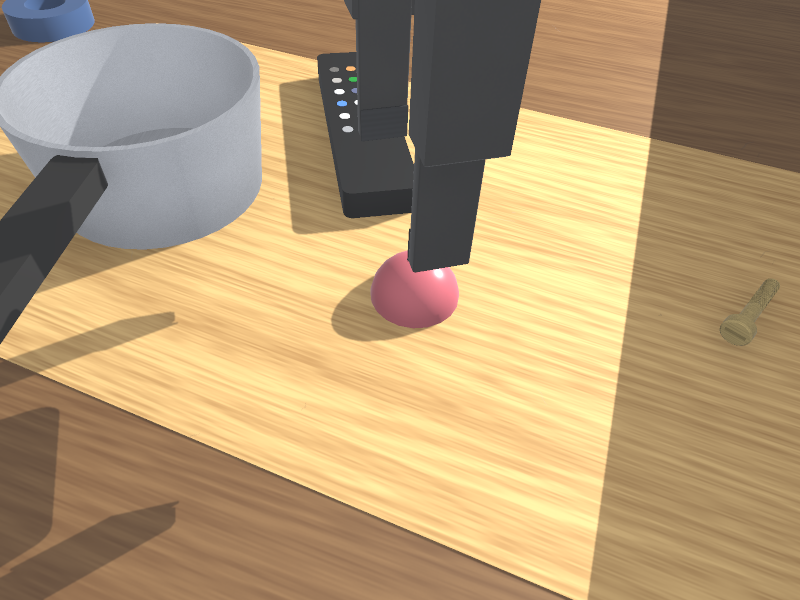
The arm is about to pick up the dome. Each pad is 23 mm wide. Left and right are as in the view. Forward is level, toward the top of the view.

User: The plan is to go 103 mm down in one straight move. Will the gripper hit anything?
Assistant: Yes
